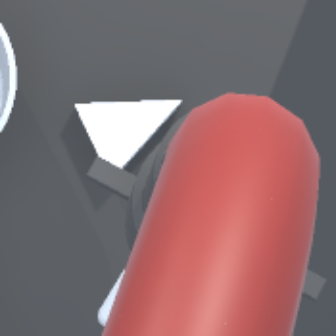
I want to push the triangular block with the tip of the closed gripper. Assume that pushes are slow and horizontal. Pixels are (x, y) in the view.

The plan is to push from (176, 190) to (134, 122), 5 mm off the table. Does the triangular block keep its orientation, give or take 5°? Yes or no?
No
